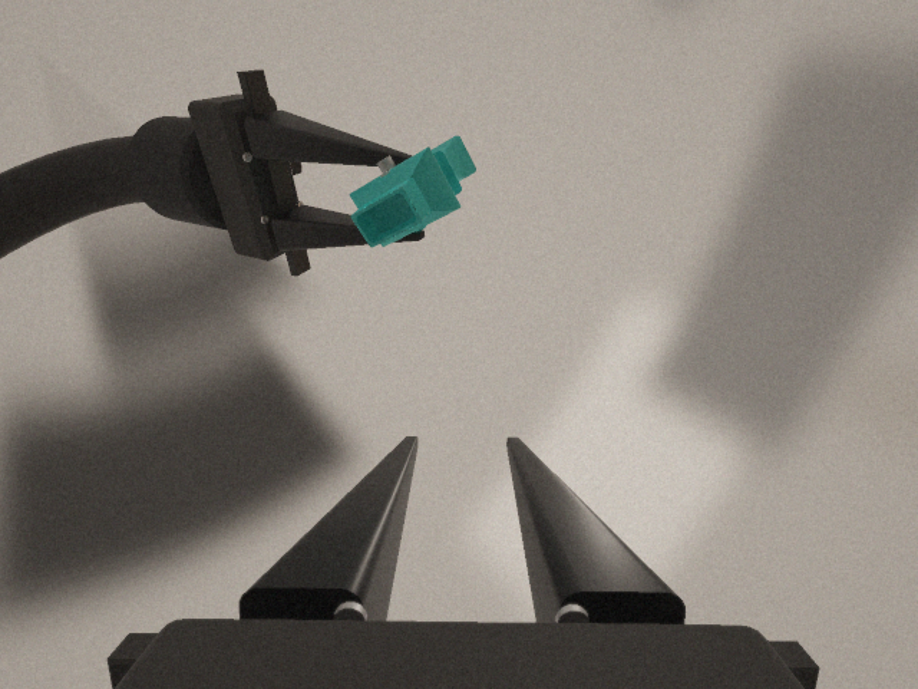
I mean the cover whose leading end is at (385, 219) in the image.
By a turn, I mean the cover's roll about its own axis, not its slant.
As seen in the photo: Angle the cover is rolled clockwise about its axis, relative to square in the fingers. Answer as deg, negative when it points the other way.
-27.5

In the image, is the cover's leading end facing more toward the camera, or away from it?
Toward
